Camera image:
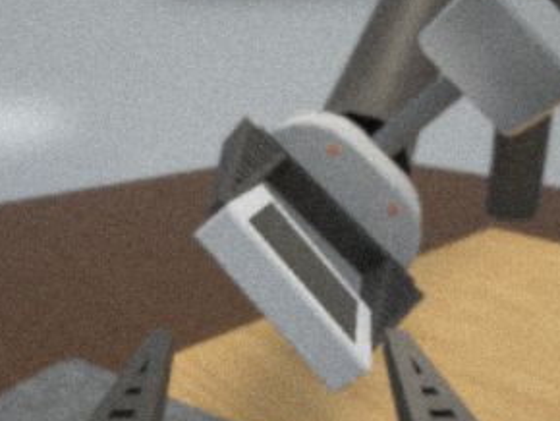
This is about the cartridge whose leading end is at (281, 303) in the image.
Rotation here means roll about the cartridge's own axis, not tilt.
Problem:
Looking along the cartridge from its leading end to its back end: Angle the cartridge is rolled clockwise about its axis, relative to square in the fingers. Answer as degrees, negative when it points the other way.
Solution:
4
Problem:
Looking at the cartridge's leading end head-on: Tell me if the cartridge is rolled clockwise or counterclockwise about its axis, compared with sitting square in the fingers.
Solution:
clockwise
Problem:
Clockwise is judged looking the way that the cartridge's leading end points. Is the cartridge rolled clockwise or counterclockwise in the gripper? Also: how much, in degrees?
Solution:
4 degrees counterclockwise
